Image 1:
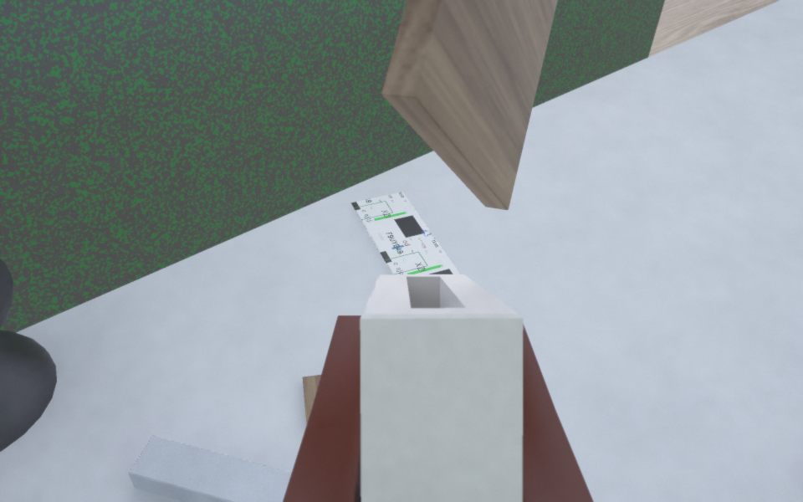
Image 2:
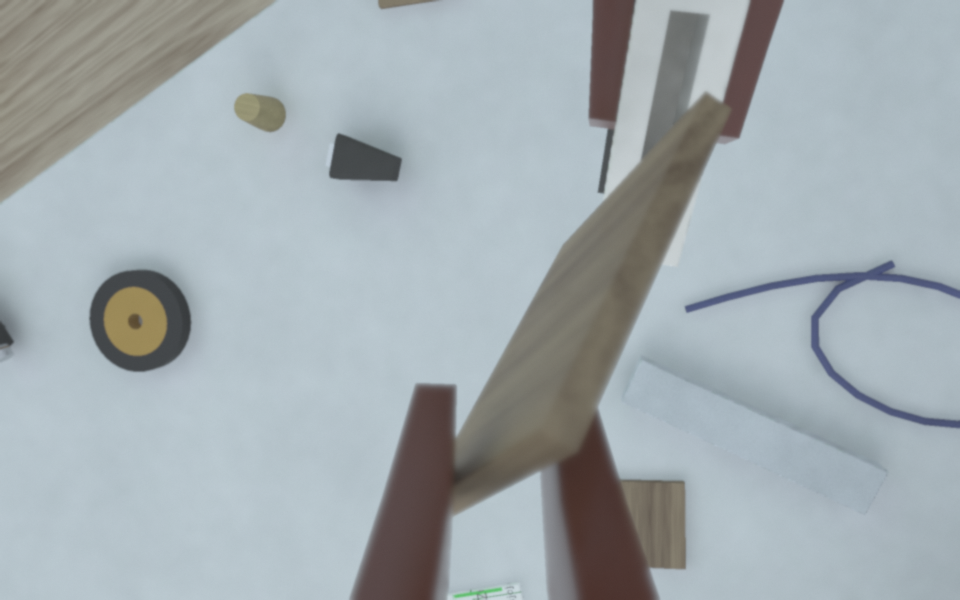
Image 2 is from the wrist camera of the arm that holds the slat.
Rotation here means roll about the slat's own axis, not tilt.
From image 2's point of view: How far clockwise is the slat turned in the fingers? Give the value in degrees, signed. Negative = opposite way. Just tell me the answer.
20

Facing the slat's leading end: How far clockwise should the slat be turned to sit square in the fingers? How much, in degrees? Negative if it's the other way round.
20

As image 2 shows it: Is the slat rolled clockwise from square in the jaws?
Yes

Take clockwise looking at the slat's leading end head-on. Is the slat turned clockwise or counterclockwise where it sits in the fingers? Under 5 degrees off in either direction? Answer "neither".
Counterclockwise
